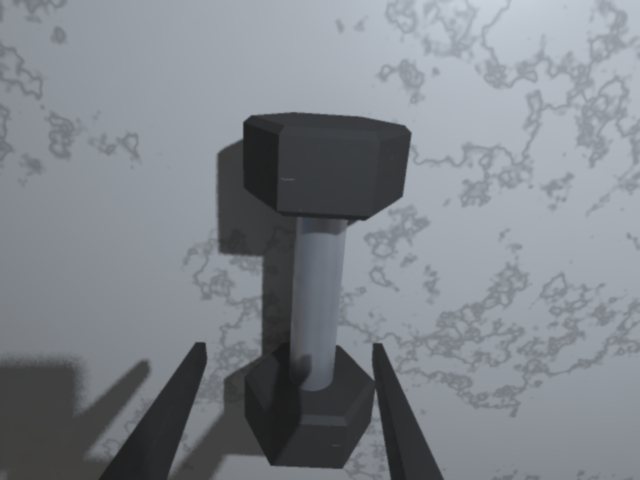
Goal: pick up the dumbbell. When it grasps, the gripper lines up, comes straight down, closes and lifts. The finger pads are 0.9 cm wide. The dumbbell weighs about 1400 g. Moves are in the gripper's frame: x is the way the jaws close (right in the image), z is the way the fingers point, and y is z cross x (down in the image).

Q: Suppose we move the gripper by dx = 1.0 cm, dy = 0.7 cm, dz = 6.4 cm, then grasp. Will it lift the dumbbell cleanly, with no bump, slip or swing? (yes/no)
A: yes

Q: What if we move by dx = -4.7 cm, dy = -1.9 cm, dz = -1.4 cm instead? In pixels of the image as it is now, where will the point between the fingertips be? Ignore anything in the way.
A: [138, 330]

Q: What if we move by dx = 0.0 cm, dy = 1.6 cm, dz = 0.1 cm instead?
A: [290, 384]

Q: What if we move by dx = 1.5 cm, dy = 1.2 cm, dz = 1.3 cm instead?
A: [328, 356]
